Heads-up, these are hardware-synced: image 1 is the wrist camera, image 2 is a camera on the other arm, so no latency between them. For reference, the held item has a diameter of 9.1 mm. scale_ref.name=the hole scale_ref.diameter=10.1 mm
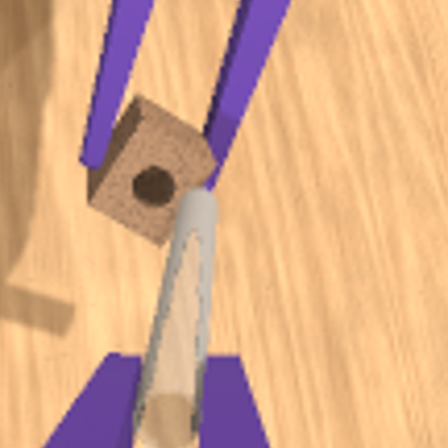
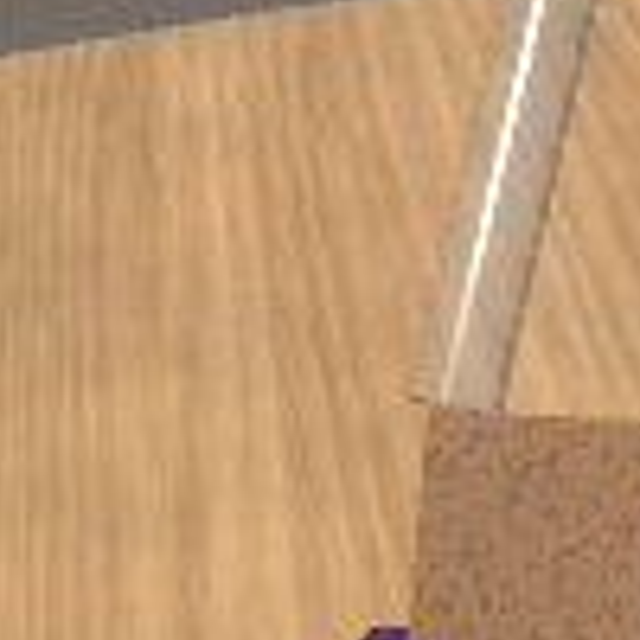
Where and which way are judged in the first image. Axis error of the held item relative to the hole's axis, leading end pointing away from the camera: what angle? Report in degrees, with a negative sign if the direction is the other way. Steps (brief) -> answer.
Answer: If it were straight, the held item would be seen about 17° from end-on
It's seen about 13° from end-on
Its rear end leans 17 - 13 = 4° nearer to the camera, so its leading end points further from the camera
Final answer: 4
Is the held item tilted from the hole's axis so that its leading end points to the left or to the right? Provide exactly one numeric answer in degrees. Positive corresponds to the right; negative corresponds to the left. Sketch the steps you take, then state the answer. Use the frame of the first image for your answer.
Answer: Leading end at (198, 207)
50 mm back along its center line: (189, 268)
If it were straight, that would be at (222, 282)
The difference has a component of 28.8 px to the left
At about 5.32 px/mm, that's 28.8 / 5.32 = 5.4 mm
Its rear end leans asin(5.4 / 50) = 6° that way, so its leading end points to the right
Final answer: 6
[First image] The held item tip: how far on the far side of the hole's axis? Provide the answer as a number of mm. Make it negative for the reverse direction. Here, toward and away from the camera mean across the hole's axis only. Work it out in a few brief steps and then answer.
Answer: The first image: leading end at (198, 207), hole at (153, 187)
The second image: leading end at (452, 408), hole at (571, 432)
Let g be the gap along the axis, d the offset away from the first image's camera, and s the offset to the right in the first image
s ≈ 8.7 mm
In the first image it looks 6.4 mm out along the axis: 0.27 g + 0.96 d - 0.06 s = 6.4
In the second image it looks 1.2 mm out along the axis: 1.0 g - 0.08 d + 0.05 s = 1.2
Solving: g = 1.3 mm, d = 6.8 mm
Final answer: 6.8
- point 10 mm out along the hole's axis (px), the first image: (156, 199)
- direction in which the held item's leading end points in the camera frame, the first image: [0.00, -0.14, 0.99]
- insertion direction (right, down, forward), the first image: [-0.13, -0.19, 0.97]
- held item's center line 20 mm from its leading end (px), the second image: (501, 198)
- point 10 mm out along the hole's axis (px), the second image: (580, 322)
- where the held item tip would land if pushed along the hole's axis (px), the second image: (450, 423)
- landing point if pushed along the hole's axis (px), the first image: (197, 205)
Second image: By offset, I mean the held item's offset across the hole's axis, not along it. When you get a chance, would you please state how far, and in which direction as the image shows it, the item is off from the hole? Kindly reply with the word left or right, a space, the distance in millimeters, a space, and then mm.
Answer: left 11.0 mm
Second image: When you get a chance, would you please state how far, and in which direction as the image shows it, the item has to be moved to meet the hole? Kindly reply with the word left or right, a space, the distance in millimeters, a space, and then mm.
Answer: right 11.0 mm
